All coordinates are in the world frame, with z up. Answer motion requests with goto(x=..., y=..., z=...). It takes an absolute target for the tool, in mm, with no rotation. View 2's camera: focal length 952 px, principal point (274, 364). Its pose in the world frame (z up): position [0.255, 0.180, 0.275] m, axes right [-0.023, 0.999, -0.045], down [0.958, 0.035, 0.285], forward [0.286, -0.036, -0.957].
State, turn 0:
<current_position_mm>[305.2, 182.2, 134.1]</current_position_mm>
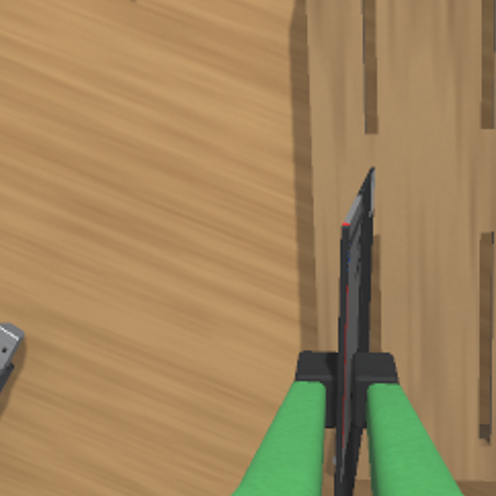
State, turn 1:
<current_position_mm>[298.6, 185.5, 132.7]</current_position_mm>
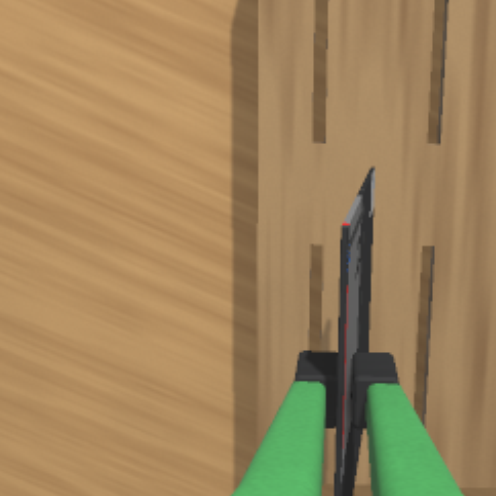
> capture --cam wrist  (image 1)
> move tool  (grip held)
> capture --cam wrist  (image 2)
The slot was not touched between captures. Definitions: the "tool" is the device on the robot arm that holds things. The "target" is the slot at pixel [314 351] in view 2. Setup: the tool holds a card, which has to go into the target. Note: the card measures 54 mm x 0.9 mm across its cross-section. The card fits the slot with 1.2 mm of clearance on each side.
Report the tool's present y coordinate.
185.5 mm

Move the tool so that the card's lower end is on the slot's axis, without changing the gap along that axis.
goto(x=322.2, y=174.2, z=132.7)

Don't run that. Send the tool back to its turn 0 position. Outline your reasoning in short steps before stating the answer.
Now at [298.6, 185.5, 132.7]
Move by [6.6, -3.3, 1.4]
x: 298.6 + 6.6 = 305.2
y: 185.5 - 3.3 = 182.2
z: 132.7 + 1.4 = 134.1
Final answer: goto(x=305.2, y=182.2, z=134.1)

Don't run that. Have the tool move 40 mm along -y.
goto(x=298.6, y=145.5, z=132.7)
